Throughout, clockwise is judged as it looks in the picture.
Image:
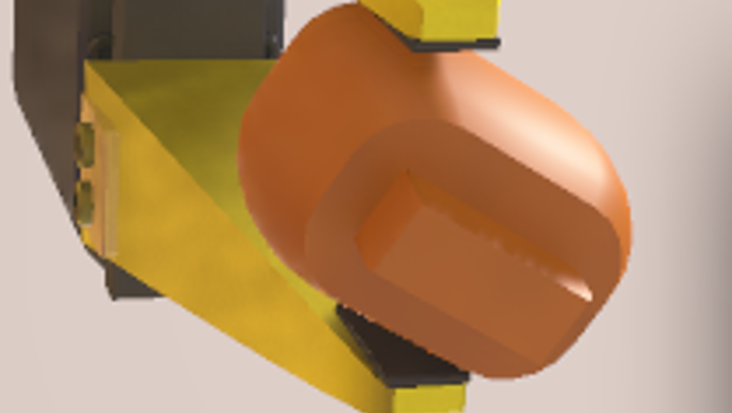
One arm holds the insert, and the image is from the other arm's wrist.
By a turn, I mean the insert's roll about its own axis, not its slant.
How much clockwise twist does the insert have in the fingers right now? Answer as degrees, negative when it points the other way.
31
